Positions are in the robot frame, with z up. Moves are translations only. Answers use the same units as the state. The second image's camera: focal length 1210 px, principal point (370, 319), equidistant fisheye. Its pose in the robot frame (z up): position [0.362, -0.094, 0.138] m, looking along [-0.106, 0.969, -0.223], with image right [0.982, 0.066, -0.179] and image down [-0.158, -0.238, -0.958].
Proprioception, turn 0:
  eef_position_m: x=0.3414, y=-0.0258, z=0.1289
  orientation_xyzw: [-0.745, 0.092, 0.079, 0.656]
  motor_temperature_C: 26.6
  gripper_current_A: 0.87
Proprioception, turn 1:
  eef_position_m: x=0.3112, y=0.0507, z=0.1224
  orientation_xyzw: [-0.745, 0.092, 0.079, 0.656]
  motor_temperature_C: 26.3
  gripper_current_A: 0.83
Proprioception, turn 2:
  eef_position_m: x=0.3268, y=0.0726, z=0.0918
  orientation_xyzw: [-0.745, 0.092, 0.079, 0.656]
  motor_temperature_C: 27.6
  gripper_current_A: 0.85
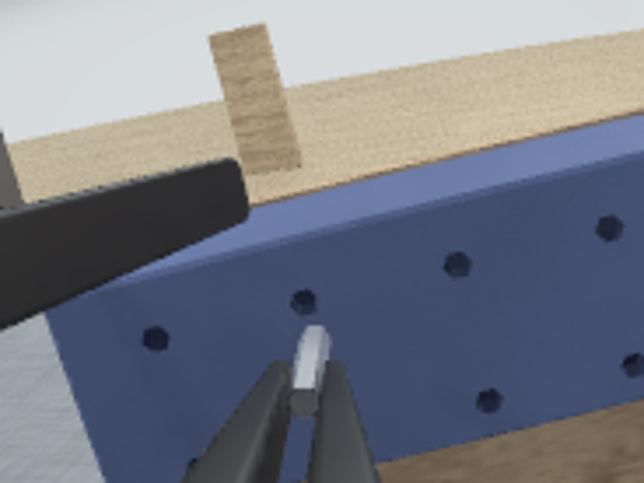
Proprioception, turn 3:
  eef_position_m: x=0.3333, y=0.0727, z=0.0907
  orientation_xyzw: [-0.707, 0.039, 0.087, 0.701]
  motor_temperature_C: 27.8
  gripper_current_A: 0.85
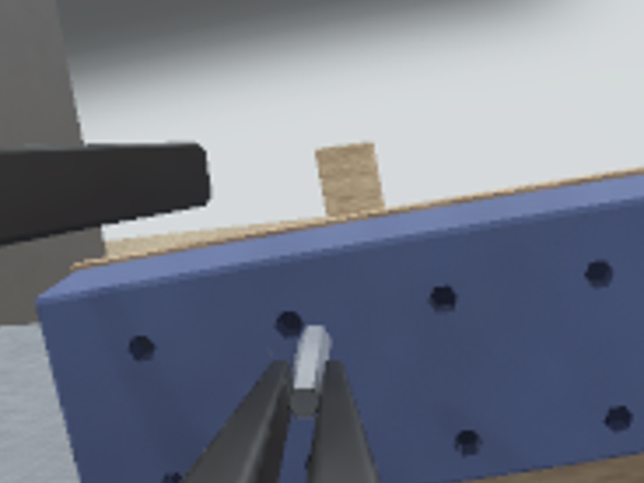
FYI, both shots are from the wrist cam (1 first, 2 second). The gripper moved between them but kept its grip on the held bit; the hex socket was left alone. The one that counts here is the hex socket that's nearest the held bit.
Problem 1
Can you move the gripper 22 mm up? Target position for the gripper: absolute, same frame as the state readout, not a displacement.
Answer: x=0.3333, y=0.0727, z=0.1127

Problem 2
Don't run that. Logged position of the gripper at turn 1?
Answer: x=0.3112, y=0.0507, z=0.1224

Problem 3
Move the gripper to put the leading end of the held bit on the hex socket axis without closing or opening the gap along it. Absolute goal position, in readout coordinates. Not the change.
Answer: x=0.3271, y=0.0727, z=0.0909
